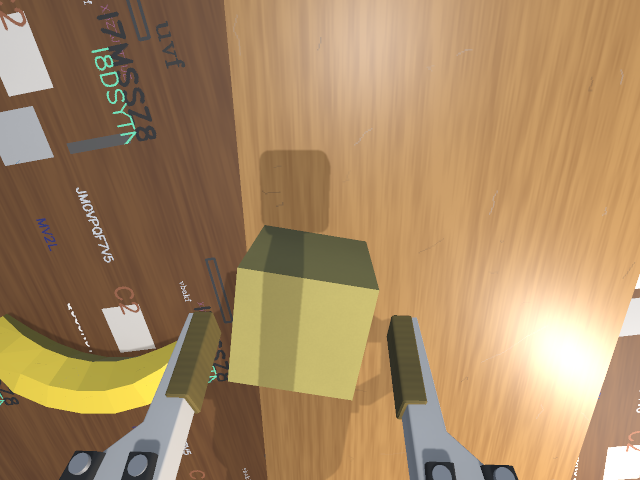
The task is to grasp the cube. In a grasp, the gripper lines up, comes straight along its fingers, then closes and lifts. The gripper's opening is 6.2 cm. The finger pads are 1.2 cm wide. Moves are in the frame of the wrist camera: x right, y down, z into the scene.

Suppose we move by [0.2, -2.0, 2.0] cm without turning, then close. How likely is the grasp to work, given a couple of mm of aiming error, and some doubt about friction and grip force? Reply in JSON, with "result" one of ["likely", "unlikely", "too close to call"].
{"result": "too close to call"}
